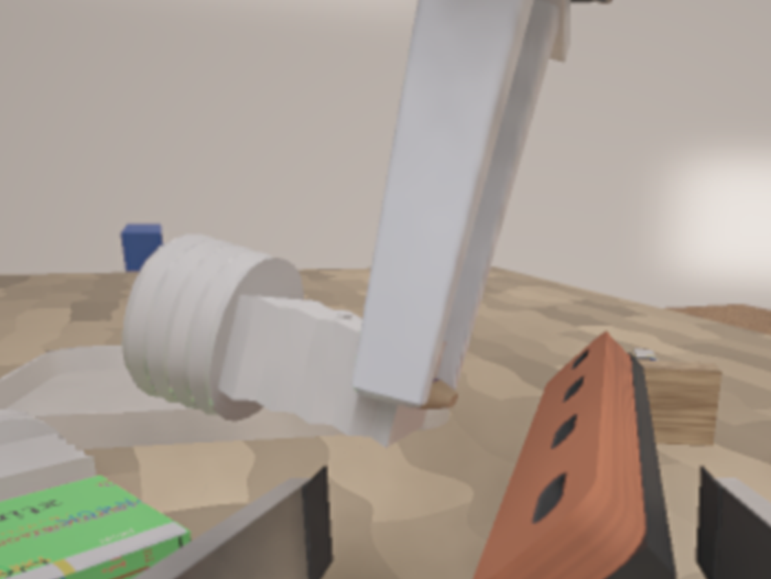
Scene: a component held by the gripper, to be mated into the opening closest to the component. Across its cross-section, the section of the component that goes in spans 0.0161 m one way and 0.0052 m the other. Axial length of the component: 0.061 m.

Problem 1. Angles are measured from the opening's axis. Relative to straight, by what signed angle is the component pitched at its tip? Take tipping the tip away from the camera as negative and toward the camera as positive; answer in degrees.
+13.1°

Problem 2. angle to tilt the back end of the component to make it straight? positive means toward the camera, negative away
+13.1°

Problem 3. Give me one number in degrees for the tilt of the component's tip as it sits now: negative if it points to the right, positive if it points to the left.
-28.0°

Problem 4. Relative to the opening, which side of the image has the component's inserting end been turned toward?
Right
